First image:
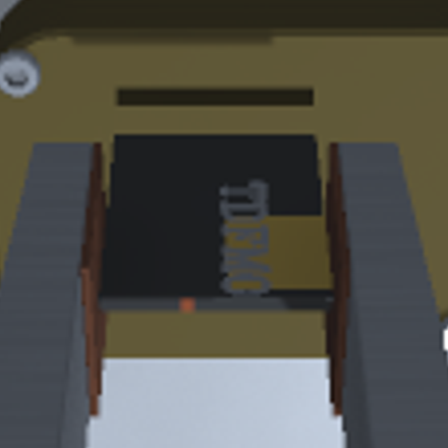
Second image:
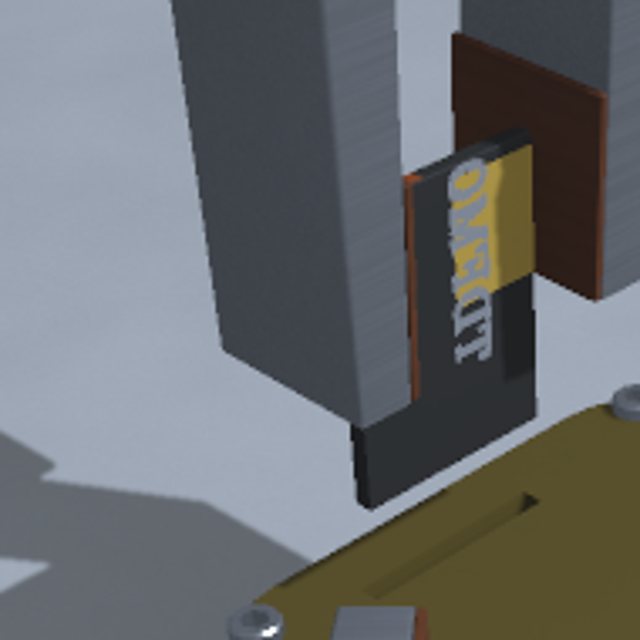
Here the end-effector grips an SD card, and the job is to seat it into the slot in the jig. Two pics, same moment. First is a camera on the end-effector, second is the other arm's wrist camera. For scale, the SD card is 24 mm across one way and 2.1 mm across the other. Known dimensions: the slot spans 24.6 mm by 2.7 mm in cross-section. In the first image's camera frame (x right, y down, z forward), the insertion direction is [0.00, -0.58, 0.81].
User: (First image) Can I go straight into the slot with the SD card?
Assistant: Yes. It's lined up and straight, so slide it straight in.
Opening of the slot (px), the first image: (214,96)
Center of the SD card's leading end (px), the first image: (214,141)
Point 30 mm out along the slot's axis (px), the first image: (214,234)
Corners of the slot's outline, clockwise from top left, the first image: (115,87), (314,87), (313,106), (116,106)
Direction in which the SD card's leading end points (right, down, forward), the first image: [0.00, -0.58, 0.81]
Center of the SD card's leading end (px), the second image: (449,460)
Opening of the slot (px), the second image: (453,544)
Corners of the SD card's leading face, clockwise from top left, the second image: (356,505), (522,412), (536,419), (371,513)
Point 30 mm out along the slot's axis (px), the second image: (439,289)
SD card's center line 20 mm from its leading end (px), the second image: (440,284)
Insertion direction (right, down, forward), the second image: [0.01, 0.76, 0.65]
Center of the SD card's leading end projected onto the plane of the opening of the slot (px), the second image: (453,544)
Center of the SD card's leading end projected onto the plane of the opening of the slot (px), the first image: (214,97)
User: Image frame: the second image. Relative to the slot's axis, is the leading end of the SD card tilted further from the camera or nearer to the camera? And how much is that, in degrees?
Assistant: 0°
